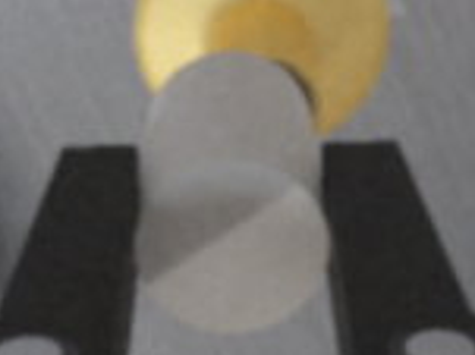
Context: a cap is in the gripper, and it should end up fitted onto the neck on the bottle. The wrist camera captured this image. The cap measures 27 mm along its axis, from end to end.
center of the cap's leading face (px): (229, 126)
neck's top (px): (266, 108)
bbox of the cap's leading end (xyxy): [148, 49, 310, 199]
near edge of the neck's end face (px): (264, 55)
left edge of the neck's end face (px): (210, 111)
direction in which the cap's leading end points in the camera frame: [-0.01, -0.41, 0.91]
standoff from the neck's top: 4.0 mm
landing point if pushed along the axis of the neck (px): (229, 111)
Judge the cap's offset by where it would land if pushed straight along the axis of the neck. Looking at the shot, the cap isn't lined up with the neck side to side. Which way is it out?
Left
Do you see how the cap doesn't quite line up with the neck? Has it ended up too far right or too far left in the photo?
It's ended up too far left.
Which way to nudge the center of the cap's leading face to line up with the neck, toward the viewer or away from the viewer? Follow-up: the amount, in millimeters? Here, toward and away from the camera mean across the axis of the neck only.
0.1 mm toward
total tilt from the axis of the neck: 0°
